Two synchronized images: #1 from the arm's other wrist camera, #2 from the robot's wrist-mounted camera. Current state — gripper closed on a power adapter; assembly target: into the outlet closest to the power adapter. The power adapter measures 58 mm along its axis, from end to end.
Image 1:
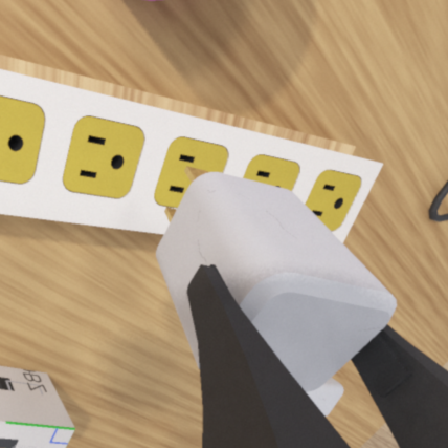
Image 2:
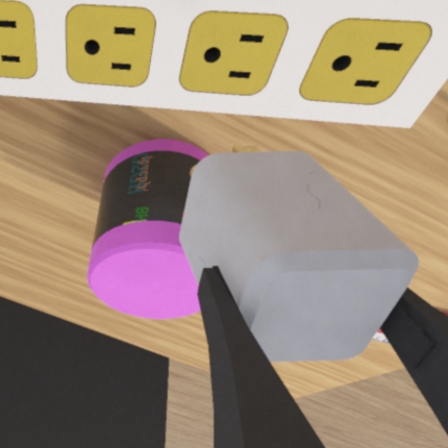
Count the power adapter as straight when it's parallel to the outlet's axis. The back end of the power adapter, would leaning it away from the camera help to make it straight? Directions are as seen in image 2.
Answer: Yes
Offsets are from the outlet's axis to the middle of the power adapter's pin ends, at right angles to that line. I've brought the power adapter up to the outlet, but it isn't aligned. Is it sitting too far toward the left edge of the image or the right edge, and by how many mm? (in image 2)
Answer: The left edge, 4.3 mm
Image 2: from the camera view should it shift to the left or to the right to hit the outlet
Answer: to the right
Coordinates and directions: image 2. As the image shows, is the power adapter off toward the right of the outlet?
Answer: No
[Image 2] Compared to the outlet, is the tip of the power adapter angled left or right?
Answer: Left.
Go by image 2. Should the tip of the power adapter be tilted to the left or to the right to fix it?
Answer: The tip should be tilted to the right.
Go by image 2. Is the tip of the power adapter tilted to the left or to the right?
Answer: The tip is tilted to the left.
